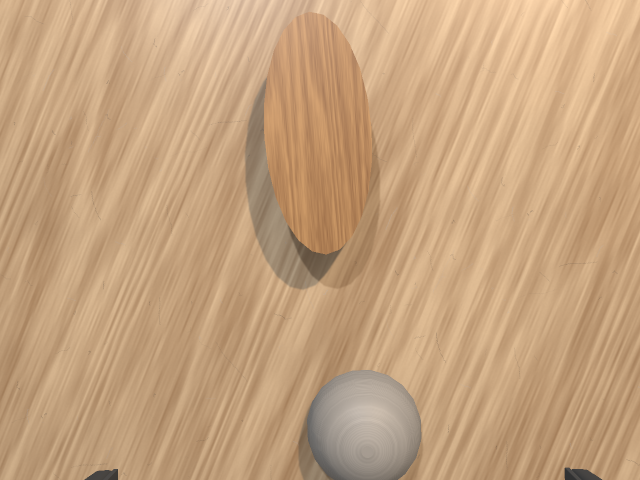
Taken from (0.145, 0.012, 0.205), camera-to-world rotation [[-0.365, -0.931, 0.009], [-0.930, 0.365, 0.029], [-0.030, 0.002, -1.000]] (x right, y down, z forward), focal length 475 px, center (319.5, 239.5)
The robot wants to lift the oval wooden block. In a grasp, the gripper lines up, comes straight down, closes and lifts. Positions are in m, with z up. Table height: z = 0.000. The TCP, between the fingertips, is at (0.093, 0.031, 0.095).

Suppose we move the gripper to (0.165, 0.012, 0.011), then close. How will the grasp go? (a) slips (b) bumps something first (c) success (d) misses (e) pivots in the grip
c

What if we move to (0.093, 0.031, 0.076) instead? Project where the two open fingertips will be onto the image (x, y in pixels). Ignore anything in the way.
(150, 442) and (529, 440)

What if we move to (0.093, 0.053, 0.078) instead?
(74, 473) and (456, 472)
